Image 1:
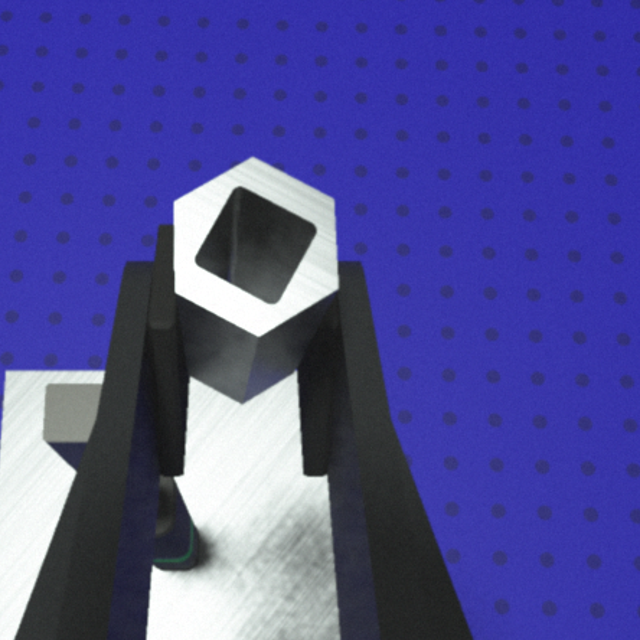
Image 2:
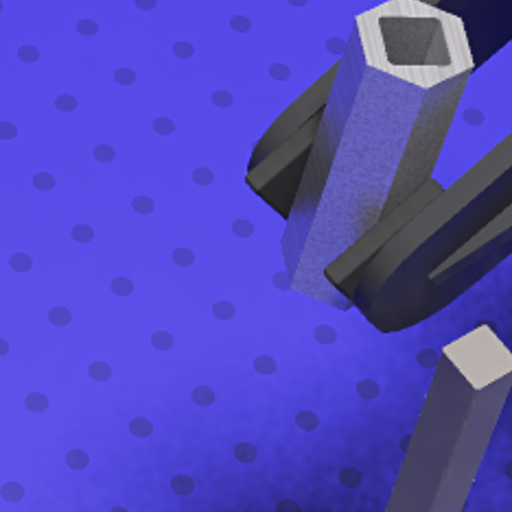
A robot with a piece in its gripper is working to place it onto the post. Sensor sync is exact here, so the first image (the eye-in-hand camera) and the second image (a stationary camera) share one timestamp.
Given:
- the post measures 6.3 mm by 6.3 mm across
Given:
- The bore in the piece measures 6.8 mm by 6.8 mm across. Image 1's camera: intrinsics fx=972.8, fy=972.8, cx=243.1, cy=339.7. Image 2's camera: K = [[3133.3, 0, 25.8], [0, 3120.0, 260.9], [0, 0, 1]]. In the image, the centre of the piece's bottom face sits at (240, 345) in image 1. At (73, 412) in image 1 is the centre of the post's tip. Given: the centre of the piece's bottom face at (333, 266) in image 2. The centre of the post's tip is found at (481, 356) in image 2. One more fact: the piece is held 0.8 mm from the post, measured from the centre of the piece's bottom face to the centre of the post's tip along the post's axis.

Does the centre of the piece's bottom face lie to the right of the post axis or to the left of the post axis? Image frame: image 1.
right
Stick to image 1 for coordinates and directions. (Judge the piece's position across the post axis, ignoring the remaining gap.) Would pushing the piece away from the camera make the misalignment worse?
Yes
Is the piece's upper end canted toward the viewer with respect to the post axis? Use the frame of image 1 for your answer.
yes
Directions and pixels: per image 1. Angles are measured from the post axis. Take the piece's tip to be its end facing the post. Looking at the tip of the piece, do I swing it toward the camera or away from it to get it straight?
Toward
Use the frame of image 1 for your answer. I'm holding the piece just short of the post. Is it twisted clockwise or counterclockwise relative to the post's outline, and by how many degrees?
Clockwise, 28 degrees.
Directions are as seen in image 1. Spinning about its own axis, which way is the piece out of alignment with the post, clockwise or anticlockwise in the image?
It's out clockwise.
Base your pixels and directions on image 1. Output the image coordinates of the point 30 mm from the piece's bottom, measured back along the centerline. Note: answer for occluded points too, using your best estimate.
(251, 272)
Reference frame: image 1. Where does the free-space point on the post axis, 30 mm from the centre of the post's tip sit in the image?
(8, 326)
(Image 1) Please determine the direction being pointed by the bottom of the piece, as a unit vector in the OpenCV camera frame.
[-0.03, 0.19, 0.98]
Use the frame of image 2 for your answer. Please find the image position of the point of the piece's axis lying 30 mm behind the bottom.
(397, 89)
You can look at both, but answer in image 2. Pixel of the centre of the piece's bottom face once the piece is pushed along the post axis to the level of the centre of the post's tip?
(332, 270)
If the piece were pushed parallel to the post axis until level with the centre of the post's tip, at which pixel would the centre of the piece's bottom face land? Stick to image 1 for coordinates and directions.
(240, 347)
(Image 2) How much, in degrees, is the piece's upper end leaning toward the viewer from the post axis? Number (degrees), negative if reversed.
-6
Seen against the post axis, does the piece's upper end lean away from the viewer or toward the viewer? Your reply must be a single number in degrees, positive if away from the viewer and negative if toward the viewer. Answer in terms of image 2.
6
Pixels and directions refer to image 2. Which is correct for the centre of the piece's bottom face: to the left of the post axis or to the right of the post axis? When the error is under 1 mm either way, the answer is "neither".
left
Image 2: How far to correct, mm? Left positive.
-19 mm
